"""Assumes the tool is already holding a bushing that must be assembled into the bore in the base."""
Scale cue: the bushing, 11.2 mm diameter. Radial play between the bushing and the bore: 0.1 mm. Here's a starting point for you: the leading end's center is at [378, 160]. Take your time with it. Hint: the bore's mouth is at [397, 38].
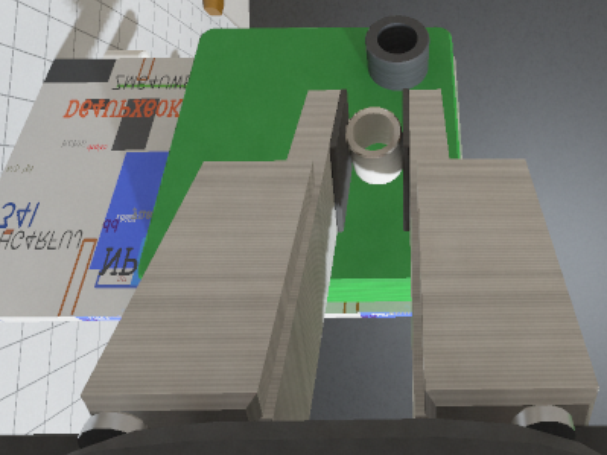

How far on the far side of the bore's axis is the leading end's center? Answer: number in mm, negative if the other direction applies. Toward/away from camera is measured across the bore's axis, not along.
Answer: -44.2

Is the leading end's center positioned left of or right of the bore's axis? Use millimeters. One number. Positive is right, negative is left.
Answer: -6.1

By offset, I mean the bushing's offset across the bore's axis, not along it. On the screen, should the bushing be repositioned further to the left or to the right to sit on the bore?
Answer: It should be repositioned further to the right.

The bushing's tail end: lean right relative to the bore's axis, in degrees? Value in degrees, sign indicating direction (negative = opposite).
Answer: -2
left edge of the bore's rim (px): [376, 39]
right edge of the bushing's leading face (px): [404, 158]
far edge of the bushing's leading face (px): [377, 137]
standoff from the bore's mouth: 10.7 mm
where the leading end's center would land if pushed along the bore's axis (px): [380, 181]
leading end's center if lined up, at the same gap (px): [396, 11]
